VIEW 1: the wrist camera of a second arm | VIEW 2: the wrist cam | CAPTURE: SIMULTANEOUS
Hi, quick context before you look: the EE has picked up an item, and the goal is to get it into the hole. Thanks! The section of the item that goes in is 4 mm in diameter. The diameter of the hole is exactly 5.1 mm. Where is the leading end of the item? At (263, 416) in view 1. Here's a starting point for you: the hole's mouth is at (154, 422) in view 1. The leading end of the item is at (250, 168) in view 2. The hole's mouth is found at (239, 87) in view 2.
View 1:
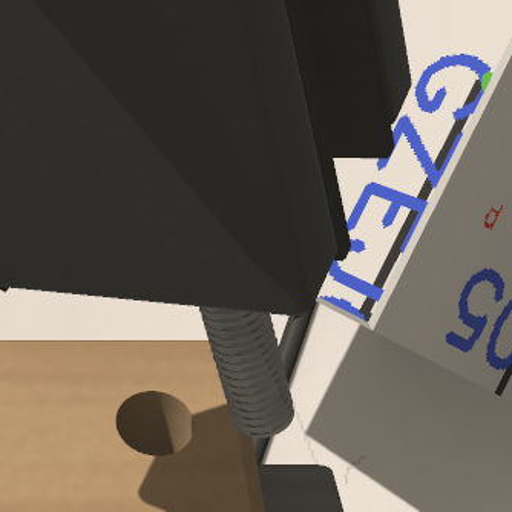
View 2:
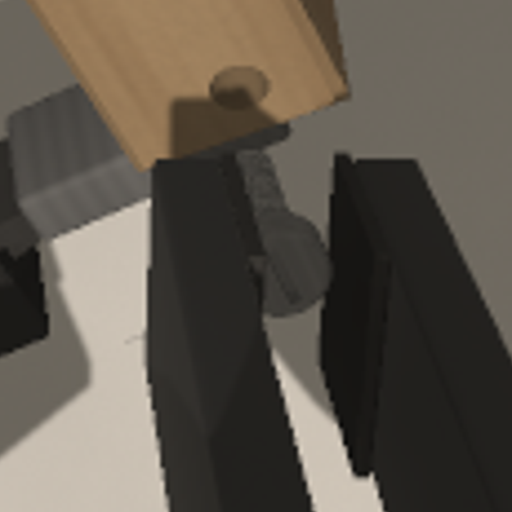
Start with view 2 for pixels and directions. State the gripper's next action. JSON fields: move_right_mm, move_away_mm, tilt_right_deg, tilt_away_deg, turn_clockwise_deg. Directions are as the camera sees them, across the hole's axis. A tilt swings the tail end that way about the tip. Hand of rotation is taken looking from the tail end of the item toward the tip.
{"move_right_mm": -0.2, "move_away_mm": -6.7, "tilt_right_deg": -4, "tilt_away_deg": 19, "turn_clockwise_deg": 0}
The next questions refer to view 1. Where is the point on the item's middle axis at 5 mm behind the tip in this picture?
(247, 356)
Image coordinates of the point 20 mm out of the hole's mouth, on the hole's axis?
(178, 195)
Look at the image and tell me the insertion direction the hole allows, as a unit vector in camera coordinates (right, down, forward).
[0.00, 0.78, 0.62]
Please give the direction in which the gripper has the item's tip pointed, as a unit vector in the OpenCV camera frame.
[0.29, 0.84, 0.45]
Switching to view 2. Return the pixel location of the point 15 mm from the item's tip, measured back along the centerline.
(274, 245)
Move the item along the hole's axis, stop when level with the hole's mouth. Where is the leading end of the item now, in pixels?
(247, 143)
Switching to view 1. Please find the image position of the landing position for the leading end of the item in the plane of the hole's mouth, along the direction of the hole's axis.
(257, 446)
